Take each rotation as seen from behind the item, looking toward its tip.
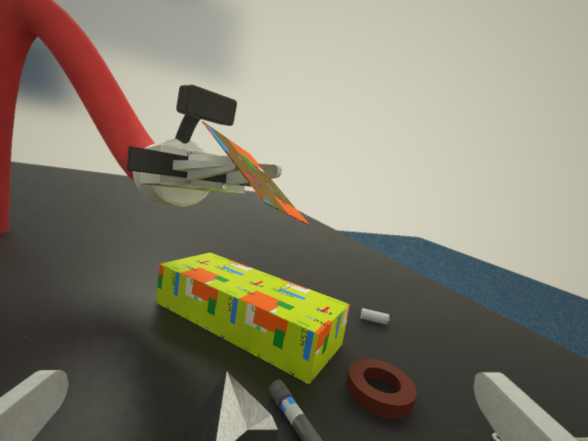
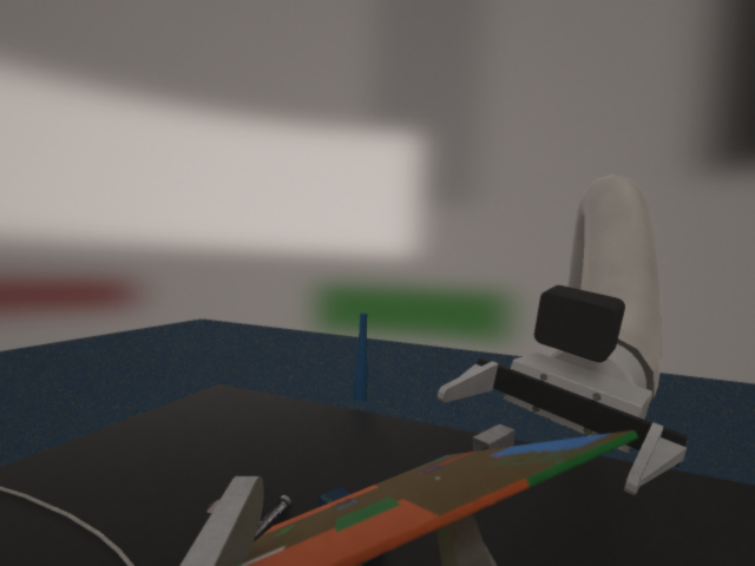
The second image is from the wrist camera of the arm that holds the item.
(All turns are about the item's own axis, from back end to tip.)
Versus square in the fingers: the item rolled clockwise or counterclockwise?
Counterclockwise
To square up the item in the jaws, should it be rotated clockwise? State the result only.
Yes
